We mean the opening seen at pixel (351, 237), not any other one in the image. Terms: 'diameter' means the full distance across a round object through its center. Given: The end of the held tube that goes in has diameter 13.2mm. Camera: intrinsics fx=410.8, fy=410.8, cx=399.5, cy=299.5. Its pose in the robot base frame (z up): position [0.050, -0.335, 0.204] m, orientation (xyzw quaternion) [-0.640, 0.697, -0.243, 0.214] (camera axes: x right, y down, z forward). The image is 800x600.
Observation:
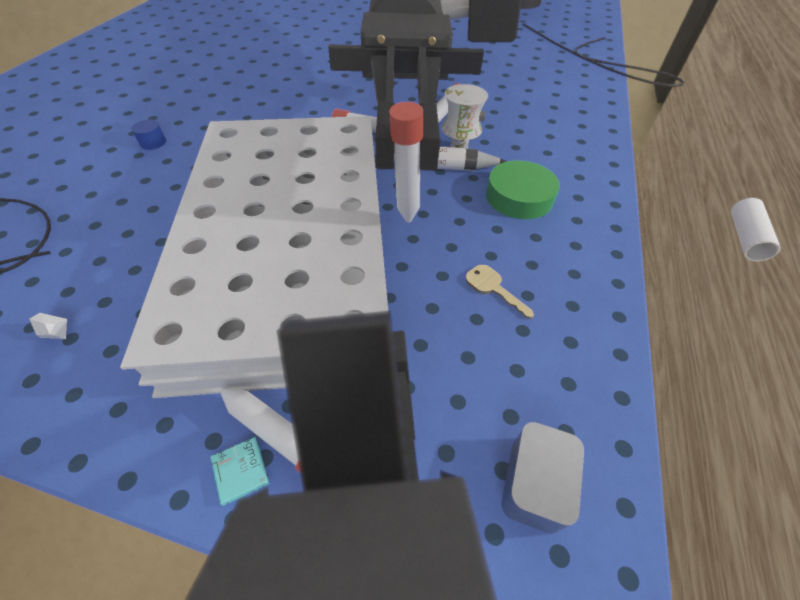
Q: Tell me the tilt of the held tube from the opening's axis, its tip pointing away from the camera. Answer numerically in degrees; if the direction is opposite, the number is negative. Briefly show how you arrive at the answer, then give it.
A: If it were straight, the held tube would be seen about 49° from end-on
It's seen about 46° from end-on
Its top leans 49 - 46 = 3° nearer to the camera, so its tip points further from the camera
So: 3

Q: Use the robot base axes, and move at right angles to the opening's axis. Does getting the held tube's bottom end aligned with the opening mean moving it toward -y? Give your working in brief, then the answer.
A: Move to the right ≈ -34.8 mm, along [-0.04, -1.00, 0.00]
Move further from the camera ≈ -12.3 mm, along [1.00, -0.04, 0.00]
y: -34.8 × -1.0 + -12.3 × -0.04 = 35.3 mm
So: no

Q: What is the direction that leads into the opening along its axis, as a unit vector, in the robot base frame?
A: [0.00, 0.00, -1.00]

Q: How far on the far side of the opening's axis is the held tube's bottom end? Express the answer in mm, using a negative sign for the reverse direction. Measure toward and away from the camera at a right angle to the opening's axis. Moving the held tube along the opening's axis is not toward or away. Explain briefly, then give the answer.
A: Tip at (408, 220), opening at (351, 237)
Gap along the axis ≈ 1.0 mm
Pushed straight in, it lands at (408, 221)
Its miss has a component of 13.9 px further from the camera
Scale that way ≈ 1.13 px/mm
Offset = 13.9 / 1.13 = 12.3 mm
So: 12.3

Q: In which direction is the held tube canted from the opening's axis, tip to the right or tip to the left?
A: right

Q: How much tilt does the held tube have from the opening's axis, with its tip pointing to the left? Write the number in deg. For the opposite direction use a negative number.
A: -3

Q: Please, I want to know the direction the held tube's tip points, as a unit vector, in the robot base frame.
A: [0.05, -0.05, -1.00]

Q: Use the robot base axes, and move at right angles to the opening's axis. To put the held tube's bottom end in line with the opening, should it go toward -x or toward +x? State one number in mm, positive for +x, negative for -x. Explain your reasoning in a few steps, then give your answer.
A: Move to the right ≈ -34.8 mm, along [-0.04, -1.00, 0.00]
Move further from the camera ≈ -12.3 mm, along [1.00, -0.04, 0.00]
x: -34.8 × -0.04 + -12.3 × 1.0 = -10.9 mm
So: -10.9

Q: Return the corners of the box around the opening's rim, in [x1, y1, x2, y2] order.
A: [339, 229, 362, 245]

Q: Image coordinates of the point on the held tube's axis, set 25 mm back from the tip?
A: (407, 188)

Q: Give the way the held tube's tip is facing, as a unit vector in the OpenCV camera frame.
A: [0.03, 0.57, 0.82]

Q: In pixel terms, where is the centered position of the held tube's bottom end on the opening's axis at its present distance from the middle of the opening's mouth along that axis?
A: (351, 236)
